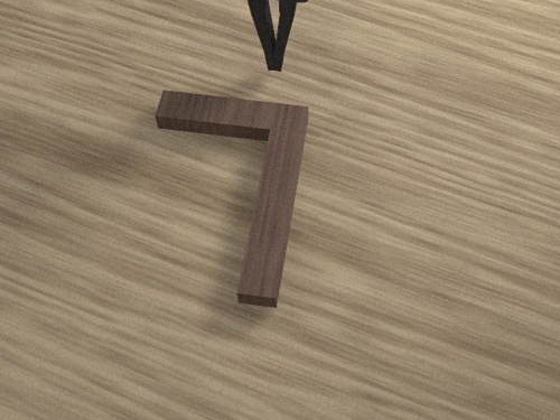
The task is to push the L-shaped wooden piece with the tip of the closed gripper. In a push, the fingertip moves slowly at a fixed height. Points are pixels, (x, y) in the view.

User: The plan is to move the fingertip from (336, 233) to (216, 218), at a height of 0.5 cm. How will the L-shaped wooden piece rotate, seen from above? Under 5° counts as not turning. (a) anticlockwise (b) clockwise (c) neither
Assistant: b
